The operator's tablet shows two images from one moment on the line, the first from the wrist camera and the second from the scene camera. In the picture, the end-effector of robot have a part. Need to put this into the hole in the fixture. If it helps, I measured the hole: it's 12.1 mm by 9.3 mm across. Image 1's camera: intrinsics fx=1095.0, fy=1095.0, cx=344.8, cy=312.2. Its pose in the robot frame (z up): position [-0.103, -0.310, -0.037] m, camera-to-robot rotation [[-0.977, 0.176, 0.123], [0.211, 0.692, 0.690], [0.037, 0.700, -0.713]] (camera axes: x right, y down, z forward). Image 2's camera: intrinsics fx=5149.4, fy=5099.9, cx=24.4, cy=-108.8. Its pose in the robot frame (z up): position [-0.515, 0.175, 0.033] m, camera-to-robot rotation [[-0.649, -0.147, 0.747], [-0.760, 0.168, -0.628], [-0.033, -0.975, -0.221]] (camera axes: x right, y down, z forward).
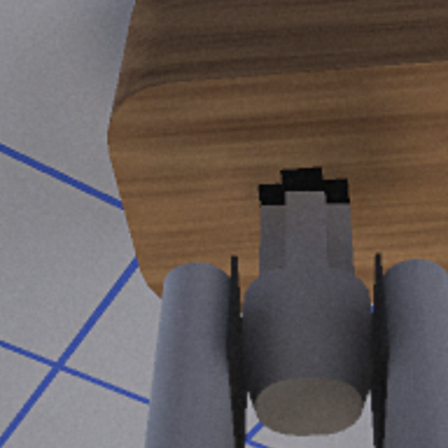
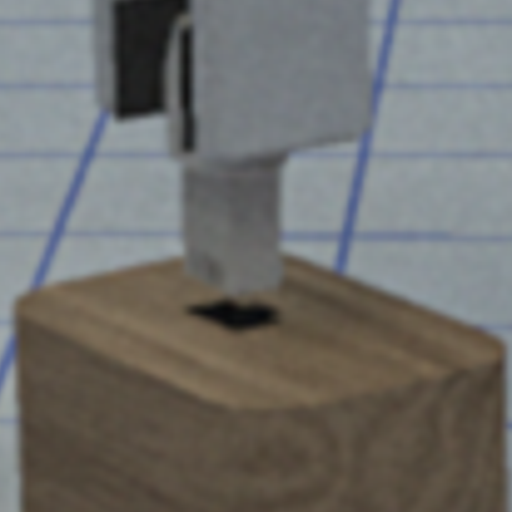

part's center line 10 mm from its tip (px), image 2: (229, 200)
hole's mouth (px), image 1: (304, 202)
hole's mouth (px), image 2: (232, 315)
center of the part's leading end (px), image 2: (231, 280)
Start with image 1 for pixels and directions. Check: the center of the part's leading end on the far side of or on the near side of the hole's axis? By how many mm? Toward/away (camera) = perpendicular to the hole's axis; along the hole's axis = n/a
0.0 mm
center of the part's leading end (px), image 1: (305, 223)
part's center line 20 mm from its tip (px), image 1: (307, 330)
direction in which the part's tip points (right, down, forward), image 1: [-0.04, -0.70, 0.71]
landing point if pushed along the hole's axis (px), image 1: (305, 202)
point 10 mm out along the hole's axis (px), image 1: (305, 251)
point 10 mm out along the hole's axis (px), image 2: (230, 235)
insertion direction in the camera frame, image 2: [0.03, 0.97, 0.22]
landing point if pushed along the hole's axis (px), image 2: (232, 315)
